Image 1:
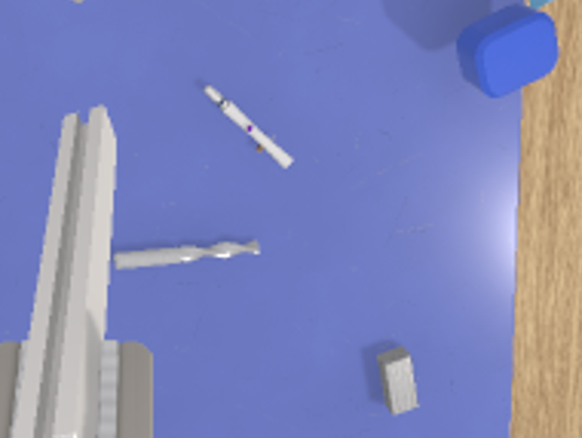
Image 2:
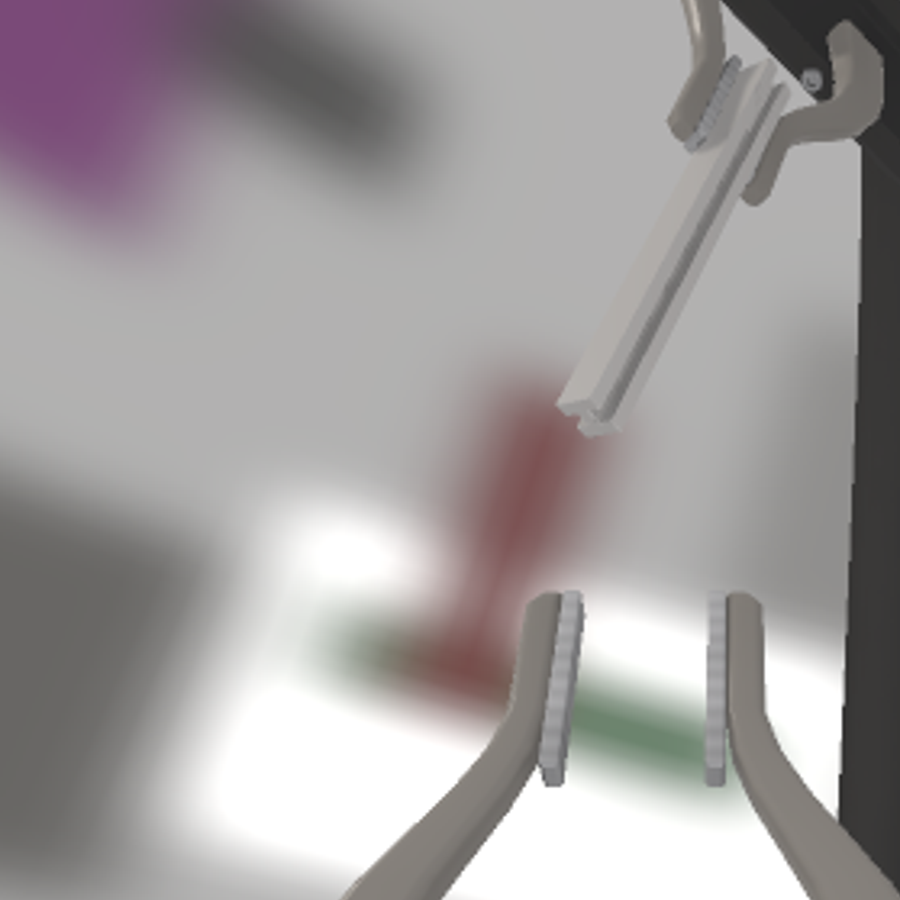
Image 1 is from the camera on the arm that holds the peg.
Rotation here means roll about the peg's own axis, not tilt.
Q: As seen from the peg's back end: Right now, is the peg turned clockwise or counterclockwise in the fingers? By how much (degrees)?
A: Counterclockwise, 17 deg
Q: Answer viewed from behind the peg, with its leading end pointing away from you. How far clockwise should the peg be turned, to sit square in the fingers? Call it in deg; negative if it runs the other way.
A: +17
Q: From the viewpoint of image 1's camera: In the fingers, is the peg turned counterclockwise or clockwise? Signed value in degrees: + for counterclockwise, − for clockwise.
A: +17
